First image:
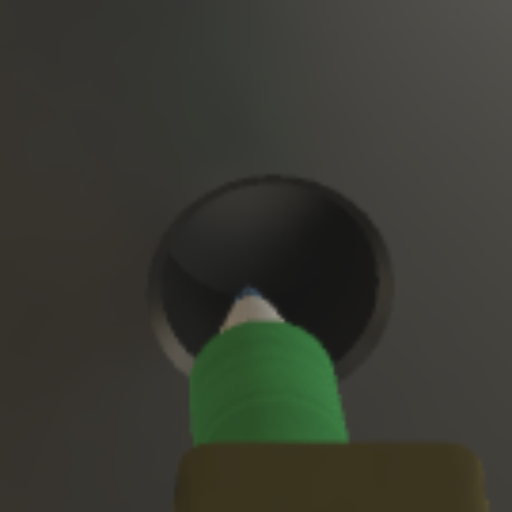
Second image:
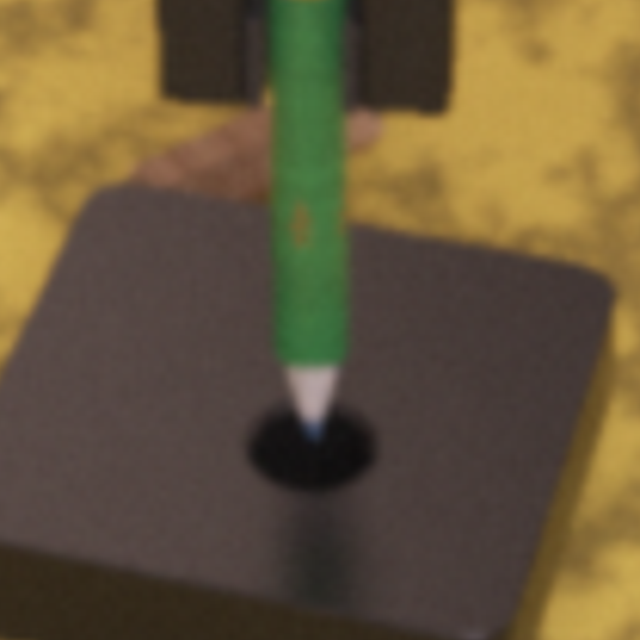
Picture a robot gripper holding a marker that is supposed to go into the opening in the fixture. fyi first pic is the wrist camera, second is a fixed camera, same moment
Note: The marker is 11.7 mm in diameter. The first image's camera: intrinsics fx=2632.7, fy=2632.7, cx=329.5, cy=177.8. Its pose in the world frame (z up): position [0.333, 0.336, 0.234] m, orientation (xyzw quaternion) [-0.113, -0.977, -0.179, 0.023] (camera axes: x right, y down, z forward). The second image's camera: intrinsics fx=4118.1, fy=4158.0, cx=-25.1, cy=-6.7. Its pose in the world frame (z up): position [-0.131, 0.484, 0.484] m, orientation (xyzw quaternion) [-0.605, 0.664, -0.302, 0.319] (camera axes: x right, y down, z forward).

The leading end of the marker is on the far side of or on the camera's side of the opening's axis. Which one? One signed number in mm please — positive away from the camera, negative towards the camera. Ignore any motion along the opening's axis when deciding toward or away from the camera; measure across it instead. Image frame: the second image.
2.0
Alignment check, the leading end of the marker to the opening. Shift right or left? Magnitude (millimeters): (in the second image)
0.1 mm left
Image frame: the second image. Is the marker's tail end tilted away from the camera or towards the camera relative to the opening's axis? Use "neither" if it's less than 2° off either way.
neither
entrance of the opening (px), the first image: (271, 291)
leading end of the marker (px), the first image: (248, 293)
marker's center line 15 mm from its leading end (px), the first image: (258, 364)
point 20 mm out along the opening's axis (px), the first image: (287, 387)
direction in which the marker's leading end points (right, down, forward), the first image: [-0.09, -0.35, 0.93]
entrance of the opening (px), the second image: (311, 444)
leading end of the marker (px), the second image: (312, 435)
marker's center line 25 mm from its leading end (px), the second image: (311, 318)
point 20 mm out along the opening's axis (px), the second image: (310, 351)
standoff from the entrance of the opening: 0.2 mm
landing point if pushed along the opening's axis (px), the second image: (312, 435)
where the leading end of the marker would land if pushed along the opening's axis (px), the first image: (248, 292)
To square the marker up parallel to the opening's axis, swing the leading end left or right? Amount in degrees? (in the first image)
0°
